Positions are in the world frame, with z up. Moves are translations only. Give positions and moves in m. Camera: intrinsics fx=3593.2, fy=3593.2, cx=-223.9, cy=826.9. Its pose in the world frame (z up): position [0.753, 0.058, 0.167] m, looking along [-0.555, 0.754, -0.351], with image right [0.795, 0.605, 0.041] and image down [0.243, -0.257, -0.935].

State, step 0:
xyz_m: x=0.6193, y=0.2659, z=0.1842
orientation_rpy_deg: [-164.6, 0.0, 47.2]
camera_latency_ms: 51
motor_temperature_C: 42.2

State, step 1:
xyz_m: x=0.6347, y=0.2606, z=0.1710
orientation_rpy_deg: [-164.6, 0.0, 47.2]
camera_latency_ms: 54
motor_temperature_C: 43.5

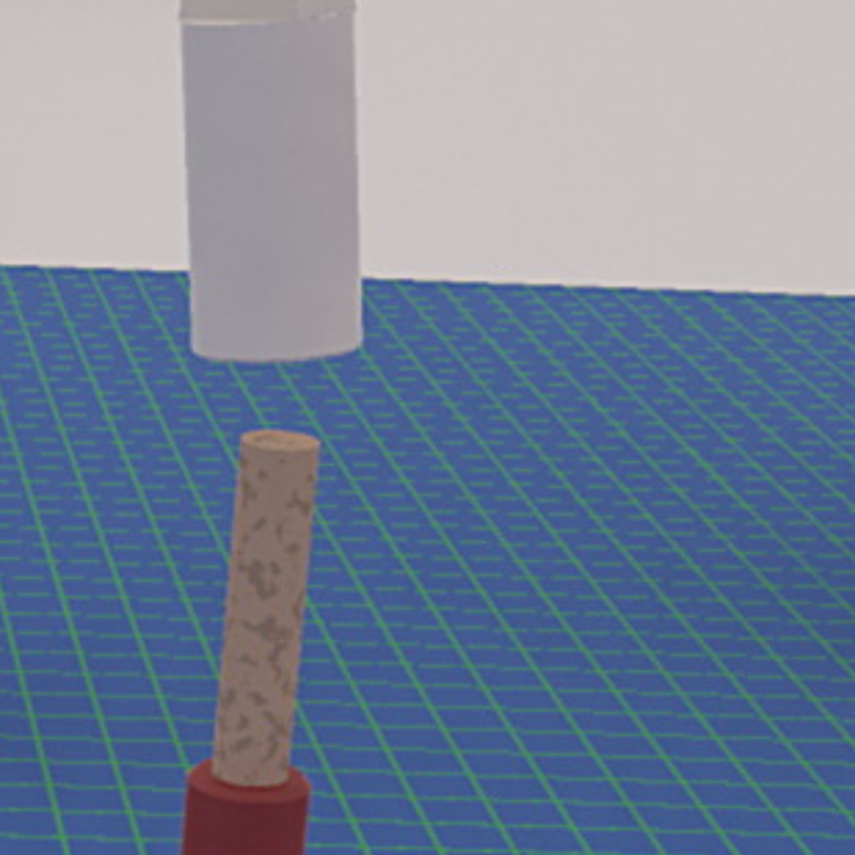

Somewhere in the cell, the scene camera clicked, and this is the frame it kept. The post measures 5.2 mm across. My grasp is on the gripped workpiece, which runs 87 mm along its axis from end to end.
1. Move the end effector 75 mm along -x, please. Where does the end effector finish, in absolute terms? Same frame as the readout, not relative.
x=0.5597, y=0.2606, z=0.1710

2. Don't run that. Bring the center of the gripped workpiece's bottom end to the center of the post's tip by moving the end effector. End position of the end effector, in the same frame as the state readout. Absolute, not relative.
x=0.6329, y=0.2655, z=0.1637

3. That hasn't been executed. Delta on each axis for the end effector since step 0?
x=0.0154, y=-0.0053, z=-0.0132
